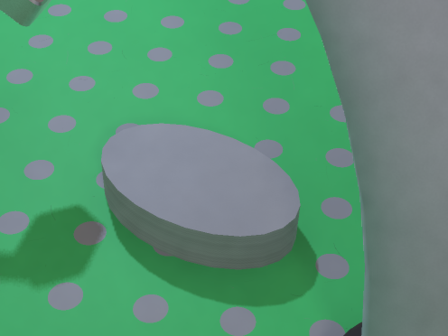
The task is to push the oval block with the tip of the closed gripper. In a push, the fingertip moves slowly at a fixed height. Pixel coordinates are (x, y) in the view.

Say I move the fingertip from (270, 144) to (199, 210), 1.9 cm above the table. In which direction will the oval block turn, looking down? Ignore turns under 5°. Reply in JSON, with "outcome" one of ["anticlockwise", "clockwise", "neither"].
{"outcome": "clockwise"}
